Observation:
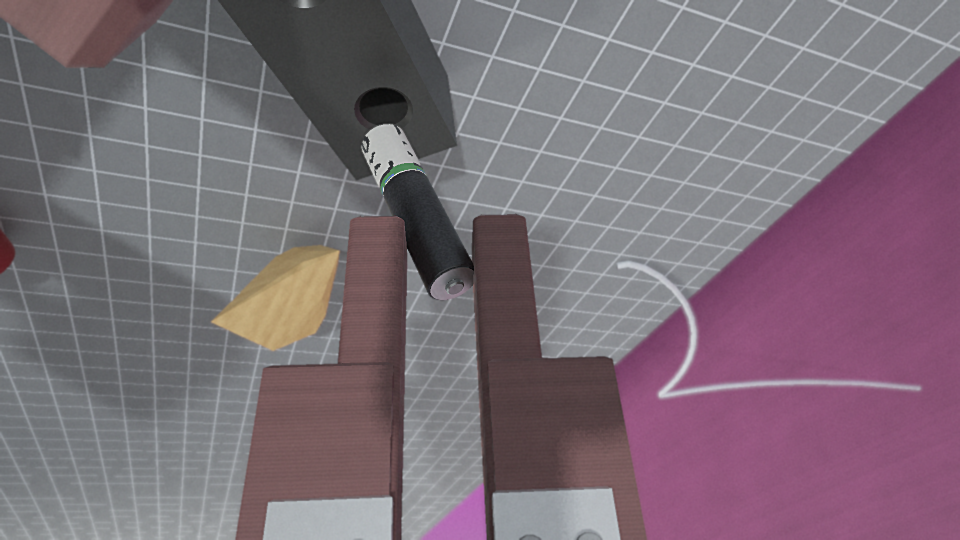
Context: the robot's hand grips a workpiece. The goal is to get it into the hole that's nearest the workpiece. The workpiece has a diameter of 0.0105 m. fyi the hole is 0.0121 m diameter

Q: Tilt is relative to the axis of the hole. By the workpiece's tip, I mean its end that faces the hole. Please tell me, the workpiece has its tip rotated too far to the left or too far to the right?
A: Too far to the left.
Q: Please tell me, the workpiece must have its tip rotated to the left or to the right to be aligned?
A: To the right.
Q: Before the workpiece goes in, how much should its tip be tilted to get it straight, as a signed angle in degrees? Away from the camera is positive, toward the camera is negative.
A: -3°
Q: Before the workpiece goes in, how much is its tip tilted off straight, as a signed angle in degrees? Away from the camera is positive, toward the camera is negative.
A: +3°
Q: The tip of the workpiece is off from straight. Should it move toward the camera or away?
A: toward
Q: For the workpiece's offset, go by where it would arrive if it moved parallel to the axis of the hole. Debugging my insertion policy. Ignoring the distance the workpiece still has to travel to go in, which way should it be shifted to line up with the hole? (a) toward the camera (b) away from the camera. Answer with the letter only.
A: b
